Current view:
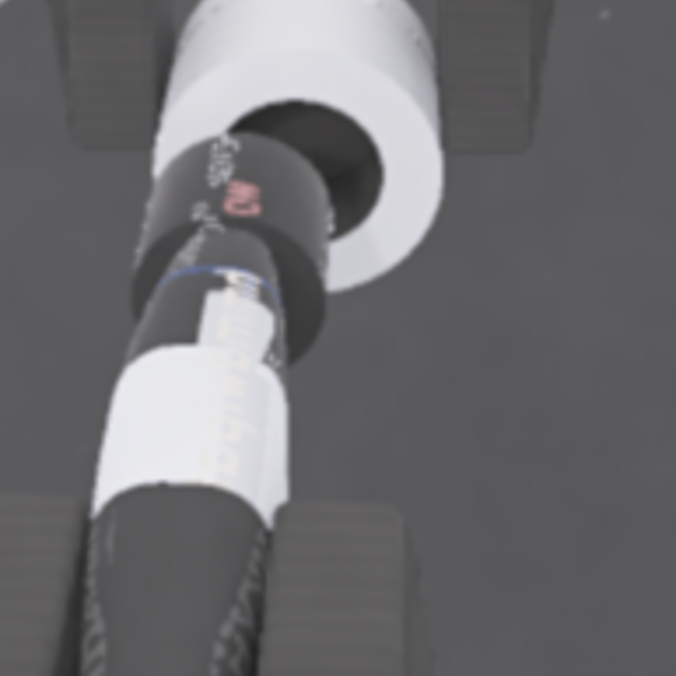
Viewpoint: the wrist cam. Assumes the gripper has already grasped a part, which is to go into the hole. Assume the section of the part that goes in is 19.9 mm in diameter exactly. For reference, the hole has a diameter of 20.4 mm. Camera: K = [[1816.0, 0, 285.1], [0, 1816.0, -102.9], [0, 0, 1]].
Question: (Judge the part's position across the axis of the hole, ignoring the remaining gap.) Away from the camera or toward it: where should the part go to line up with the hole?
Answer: Away from it
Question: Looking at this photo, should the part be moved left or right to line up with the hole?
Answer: It should be moved right.
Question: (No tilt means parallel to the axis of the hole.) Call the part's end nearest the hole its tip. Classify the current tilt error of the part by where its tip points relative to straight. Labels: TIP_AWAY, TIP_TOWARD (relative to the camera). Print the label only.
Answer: TIP_AWAY
